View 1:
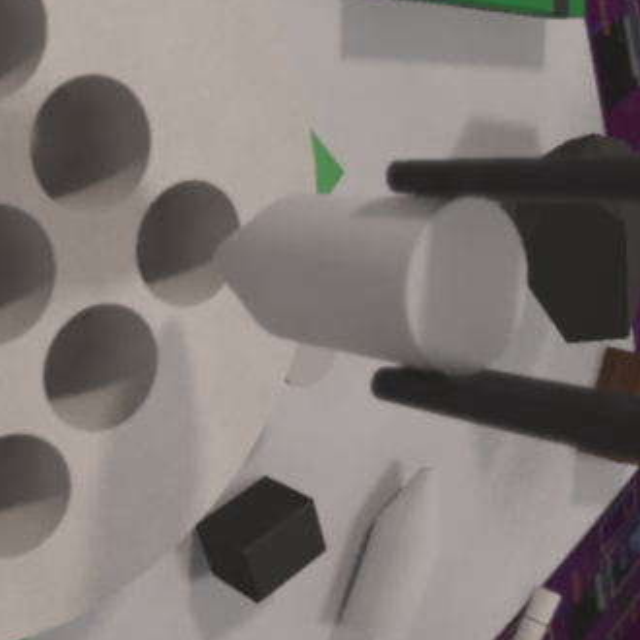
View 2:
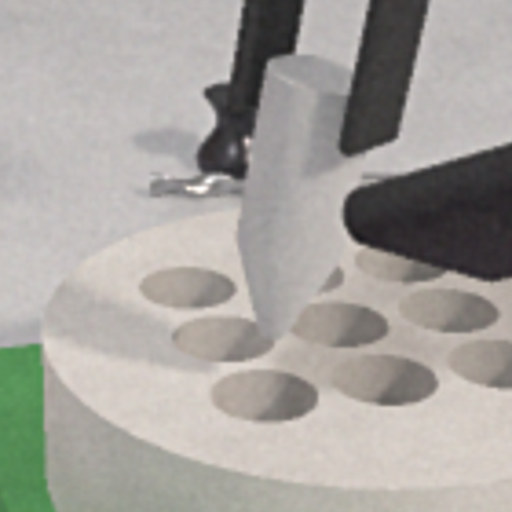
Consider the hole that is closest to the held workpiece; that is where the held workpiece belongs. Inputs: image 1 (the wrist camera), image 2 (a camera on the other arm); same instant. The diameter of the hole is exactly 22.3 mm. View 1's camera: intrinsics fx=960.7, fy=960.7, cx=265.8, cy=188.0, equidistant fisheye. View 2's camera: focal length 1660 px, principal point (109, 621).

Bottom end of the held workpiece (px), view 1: (227, 258)
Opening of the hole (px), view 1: (190, 244)
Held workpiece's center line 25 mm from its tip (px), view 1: (325, 270)
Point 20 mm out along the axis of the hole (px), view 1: (265, 263)
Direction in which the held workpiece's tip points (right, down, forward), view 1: [-0.58, -0.01, 0.81]
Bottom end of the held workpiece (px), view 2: (271, 333)
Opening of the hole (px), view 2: (264, 395)
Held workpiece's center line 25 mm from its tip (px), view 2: (295, 215)
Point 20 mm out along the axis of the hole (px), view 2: (269, 305)
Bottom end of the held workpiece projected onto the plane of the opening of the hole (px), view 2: (268, 391)
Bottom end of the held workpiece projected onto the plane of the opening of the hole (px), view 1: (180, 246)
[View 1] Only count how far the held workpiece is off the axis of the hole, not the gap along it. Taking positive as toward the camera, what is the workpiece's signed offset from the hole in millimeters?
+2 mm
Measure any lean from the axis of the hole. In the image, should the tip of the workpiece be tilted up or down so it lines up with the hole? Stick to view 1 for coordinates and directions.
up
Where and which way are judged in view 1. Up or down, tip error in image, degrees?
Down 4°
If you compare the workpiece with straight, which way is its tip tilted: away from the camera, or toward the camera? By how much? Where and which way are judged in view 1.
Away from the camera, 6 degrees
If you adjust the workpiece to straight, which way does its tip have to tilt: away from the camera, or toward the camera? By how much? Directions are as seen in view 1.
Toward the camera, 6 degrees
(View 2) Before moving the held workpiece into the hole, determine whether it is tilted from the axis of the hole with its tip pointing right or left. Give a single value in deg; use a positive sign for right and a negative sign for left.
-7
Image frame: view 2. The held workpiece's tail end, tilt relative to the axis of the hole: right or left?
Right
